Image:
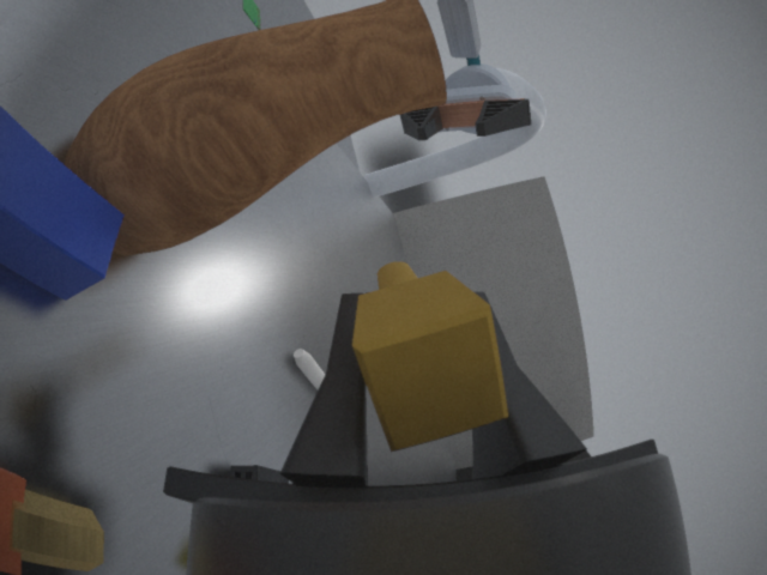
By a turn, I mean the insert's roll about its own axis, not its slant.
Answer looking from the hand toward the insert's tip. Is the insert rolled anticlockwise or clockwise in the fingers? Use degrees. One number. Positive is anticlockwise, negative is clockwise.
16
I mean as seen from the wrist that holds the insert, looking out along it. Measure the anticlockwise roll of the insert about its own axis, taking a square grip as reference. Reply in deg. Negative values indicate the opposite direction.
16
